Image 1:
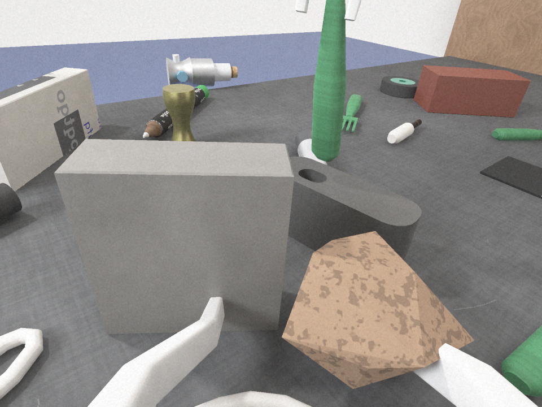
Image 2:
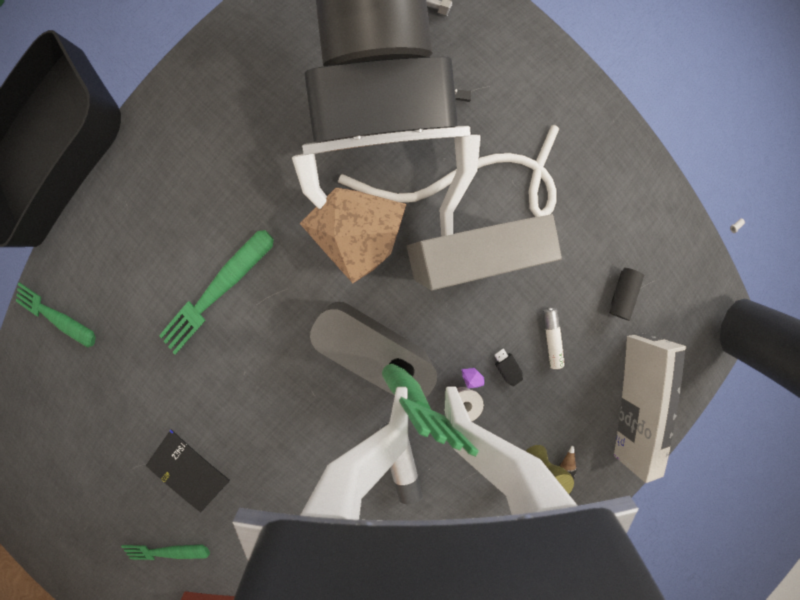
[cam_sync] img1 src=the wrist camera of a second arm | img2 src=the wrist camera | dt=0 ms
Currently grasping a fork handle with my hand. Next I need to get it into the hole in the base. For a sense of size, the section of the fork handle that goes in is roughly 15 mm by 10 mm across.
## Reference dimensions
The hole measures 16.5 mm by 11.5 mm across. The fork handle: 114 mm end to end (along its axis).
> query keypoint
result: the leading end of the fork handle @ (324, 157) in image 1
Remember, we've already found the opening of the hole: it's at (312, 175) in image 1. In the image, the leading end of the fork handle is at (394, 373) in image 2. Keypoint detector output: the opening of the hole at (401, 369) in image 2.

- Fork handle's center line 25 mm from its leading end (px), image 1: (327, 112)
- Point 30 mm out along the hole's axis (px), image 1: (320, 122)
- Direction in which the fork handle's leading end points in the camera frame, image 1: [0.04, 0.76, 0.65]
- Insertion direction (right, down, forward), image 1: [-0.06, 0.83, 0.55]
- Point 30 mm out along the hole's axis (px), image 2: (405, 386)
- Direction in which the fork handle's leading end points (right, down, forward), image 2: [-0.15, 0.02, 0.99]
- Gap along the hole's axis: 12.0 mm
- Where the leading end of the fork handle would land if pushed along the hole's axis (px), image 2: (392, 367)
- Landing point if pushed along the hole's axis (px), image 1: (321, 177)
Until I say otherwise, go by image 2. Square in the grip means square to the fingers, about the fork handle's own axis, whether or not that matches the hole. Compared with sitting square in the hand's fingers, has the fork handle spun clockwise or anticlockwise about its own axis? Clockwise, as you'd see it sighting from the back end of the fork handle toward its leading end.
Clockwise
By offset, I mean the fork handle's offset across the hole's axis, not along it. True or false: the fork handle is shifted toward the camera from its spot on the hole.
True
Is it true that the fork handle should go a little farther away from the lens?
Yes
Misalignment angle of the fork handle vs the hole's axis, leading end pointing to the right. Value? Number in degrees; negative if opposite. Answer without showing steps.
-6
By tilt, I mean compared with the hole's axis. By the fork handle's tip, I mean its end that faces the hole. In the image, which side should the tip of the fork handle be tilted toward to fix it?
Right
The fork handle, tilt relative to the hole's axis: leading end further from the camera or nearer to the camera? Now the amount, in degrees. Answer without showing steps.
7° further
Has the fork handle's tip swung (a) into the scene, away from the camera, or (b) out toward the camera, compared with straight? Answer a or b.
a
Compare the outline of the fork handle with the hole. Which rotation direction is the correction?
Clockwise
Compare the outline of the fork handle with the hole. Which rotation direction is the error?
Counterclockwise
